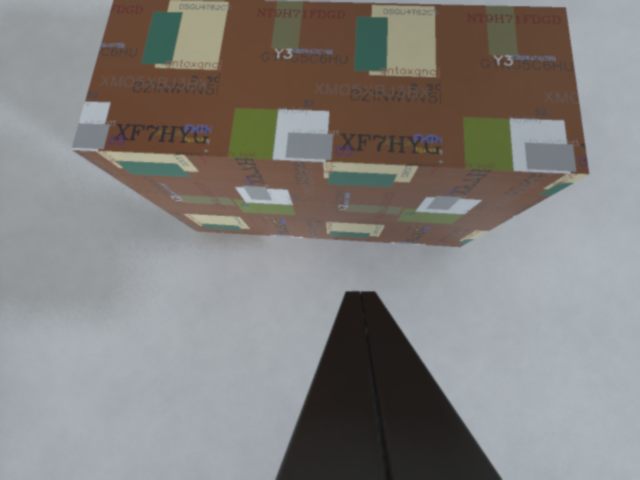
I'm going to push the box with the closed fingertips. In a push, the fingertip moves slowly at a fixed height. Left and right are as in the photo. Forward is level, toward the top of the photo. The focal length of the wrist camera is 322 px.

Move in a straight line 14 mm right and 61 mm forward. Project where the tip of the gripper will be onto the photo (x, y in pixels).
(390, 140)

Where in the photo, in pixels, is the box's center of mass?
(328, 151)

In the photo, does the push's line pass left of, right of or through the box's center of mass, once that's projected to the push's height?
Right of it

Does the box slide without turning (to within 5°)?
No

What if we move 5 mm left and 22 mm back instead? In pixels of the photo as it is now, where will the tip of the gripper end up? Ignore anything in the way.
(345, 364)

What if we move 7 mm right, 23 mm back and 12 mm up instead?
(390, 371)

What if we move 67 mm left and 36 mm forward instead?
(180, 201)

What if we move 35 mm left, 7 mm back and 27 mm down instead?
(272, 319)

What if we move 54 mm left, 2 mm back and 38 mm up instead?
(146, 295)
